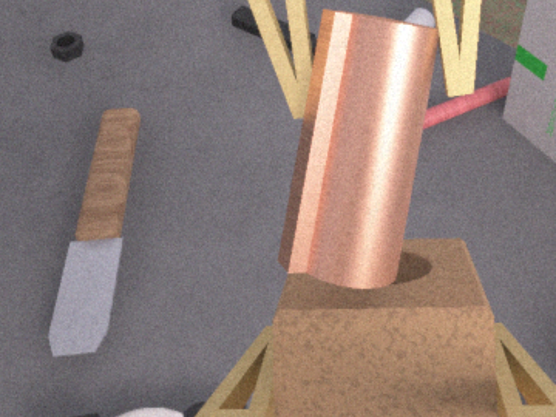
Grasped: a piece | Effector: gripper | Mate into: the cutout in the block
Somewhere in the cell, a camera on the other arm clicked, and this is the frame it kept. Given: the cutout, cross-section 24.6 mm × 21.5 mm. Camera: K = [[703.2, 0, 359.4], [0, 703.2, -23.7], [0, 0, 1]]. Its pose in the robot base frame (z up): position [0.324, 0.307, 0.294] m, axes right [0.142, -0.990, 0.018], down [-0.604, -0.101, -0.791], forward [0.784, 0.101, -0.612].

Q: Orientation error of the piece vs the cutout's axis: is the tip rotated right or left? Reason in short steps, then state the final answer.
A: Tip at [345, 264]
30 mm back along its center line: [374, 104]
If it were straight, that would be at [341, 100]
The difference has a component of 32.5 px right
At about 5.38 px/mm, that's 32.5 / 5.38 = 6.0 mm
Its rear end leans asin(6.0 / 30) = 12° that way, so its tip points left
Final answer: Left
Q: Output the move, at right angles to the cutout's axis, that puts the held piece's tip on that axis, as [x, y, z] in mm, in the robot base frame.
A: [15.4, -4.9, -12.2]
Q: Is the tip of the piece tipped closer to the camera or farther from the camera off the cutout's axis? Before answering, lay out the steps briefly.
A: If it were straight, the piece would be seen about 71° from end-on
It's seen about 69° from end-on
Its rear end leans 71 - 69 = 2° closer to the camera, so its tip points farther from the camera
Final answer: Farther
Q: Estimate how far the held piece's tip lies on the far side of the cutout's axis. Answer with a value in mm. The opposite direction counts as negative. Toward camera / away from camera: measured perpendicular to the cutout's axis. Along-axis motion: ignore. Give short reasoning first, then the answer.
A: Tip at [345, 264], cutout at [380, 264]
Gap along the axis ≈ 6.8 mm
Pushed straight in, it lands at [346, 302]
Its miss has a component of 36.8 px closer to the camera
Scale that way ≈ 1.93 px/mm
Offset = 36.8 / 1.93 = 19.1 mm
Final answer: -19.1
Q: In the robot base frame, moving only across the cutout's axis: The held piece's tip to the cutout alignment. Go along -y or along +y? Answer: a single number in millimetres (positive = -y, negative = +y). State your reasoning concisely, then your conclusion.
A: Move right ≈ 6.8 mm, along [0.16, -0.99, 0.03]
Move farther from the camera ≈ 19.0 mm, along [0.75, 0.10, -0.65]
y: 6.8 × -0.99 + 19.0 × 0.1 = -4.8 mm
Final answer: 4.8
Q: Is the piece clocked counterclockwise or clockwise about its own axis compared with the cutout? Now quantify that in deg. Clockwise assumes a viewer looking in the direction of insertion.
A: Counterclockwise, 30°
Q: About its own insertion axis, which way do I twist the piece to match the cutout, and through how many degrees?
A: Clockwise, through 30 degrees.
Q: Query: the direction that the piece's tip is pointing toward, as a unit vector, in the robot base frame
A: [-0.64, 0.07, -0.77]
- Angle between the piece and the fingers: 19°
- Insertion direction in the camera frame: [0.02, 1.00, -0.05]
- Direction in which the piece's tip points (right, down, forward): [-0.18, 0.98, -0.02]
